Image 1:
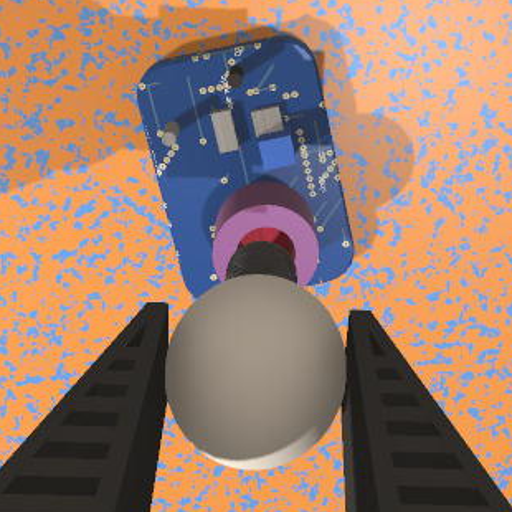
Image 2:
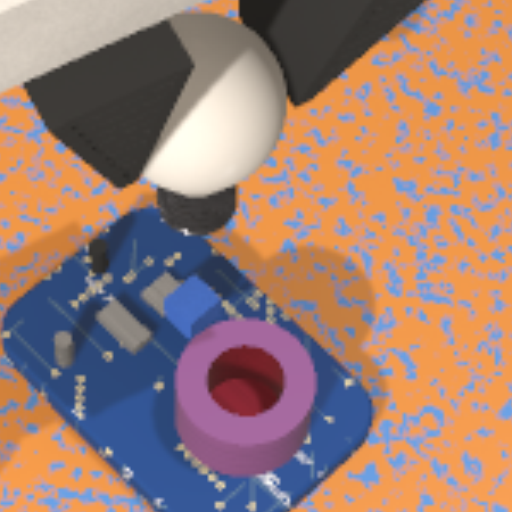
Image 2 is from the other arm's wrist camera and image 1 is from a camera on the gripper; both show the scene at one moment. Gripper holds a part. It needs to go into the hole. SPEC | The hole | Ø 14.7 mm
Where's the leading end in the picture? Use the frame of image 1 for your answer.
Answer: (261, 272)

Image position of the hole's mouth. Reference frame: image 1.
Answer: (265, 254)

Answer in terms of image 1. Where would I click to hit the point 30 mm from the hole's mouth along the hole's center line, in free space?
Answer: (267, 320)

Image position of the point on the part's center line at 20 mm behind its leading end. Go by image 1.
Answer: (258, 329)

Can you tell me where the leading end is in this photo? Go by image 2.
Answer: (196, 202)

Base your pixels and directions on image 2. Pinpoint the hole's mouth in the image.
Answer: (245, 380)

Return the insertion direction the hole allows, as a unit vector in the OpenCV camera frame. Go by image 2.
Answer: [0.02, 0.45, 0.89]

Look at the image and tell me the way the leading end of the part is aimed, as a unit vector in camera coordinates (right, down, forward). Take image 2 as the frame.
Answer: [0.04, 0.43, 0.90]

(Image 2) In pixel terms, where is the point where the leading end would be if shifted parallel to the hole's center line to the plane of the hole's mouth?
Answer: (193, 314)

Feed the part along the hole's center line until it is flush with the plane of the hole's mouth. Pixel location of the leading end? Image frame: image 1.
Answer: (260, 190)

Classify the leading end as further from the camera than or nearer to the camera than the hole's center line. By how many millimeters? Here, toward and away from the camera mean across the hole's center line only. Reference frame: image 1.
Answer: 16.9 mm nearer

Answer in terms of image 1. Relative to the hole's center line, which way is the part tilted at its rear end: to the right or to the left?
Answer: Left

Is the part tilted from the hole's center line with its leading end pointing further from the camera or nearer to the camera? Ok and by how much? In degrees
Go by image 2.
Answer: 1° further
